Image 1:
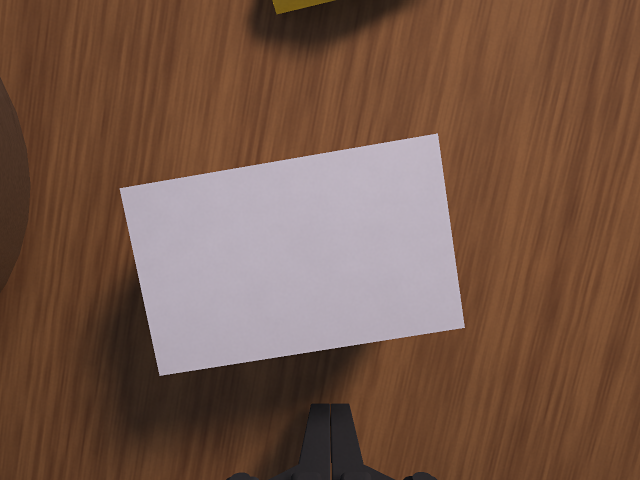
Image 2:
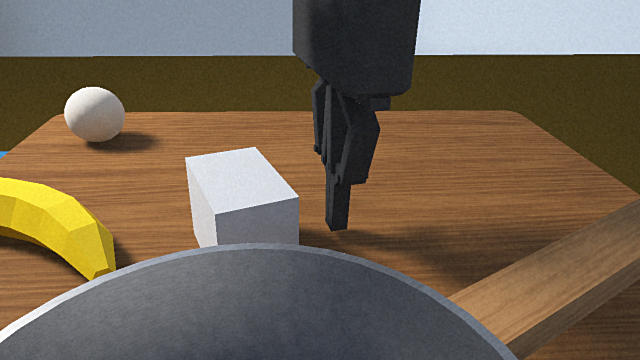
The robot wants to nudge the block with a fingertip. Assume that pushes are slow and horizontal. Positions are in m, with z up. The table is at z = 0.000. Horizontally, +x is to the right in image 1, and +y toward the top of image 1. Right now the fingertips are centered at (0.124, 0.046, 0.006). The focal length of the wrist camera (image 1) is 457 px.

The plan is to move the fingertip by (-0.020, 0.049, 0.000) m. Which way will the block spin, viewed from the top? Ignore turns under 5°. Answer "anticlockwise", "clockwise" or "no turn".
clockwise

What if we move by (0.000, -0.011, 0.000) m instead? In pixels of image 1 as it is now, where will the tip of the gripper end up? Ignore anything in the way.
(330, 453)
